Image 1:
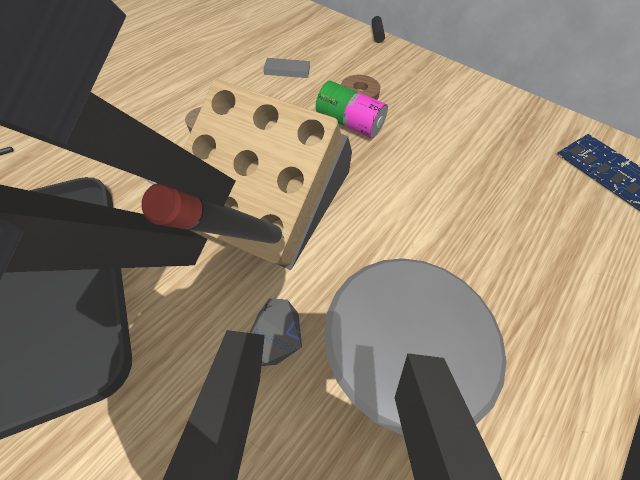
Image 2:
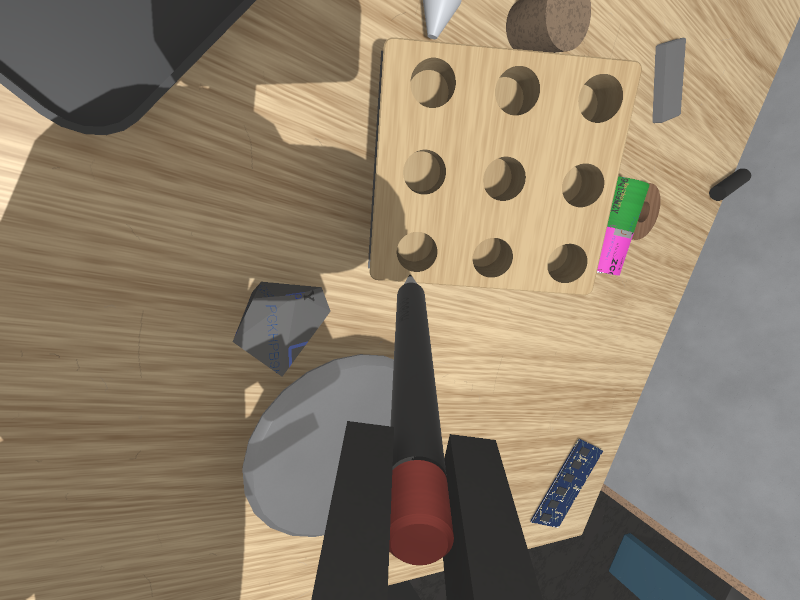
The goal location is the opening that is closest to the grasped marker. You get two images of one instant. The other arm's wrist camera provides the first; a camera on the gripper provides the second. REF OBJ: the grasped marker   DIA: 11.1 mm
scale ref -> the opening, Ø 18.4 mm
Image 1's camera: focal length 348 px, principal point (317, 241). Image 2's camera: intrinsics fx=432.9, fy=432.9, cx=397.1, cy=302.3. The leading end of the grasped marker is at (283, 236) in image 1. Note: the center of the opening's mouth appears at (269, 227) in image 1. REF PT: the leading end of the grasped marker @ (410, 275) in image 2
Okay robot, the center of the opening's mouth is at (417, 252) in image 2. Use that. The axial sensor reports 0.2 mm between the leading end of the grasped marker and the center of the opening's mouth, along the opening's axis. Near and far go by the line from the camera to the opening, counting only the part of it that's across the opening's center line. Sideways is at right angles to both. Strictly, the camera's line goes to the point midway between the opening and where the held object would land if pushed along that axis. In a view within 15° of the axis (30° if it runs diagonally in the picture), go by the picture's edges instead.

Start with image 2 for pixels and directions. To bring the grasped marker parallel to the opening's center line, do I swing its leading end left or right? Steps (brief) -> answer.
Leading end at (410, 275)
50 mm back along its center line: (411, 319)
If it were straight, that would be at (416, 310)
The difference has a component of 4.8 px left
At about 2.88 px/mm, that's 4.8 / 2.88 = 1.7 mm
Its back end leans asin(1.7 / 50) = 2° that way, so its leading end points right
Final answer: left
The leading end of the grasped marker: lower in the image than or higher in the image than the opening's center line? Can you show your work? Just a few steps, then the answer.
Leading end at (410, 275), opening at (417, 252)
Gap along the axis ≈ 0.2 mm
Pushed straight in, it lands at (410, 275)
Its miss has a component of 23.2 px down in the image
Scale that way ≈ 2.17 px/mm
Offset = 23.2 / 2.17 = 10.7 mm
Final answer: lower
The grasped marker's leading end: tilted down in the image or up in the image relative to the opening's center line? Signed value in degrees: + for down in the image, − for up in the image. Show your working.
Leading end at (410, 275)
50 mm back along its center line: (411, 319)
If it were straight, that would be at (416, 310)
The difference has a component of 9.5 px down in the image
At about 2.72 px/mm, that's 9.5 / 2.72 = 3.5 mm
Its back end leans asin(3.5 / 50) = 4° that way, so its leading end points up in the image
Final answer: -4
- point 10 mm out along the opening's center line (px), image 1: (264, 225)
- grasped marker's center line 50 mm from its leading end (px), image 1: (260, 230)
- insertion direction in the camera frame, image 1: [0.19, 0.10, 0.98]
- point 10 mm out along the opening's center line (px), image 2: (418, 256)
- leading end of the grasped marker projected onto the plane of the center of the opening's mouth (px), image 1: (283, 237)
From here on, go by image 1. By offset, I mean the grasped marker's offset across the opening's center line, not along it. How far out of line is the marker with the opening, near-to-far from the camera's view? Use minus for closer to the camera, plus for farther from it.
-10.9 mm
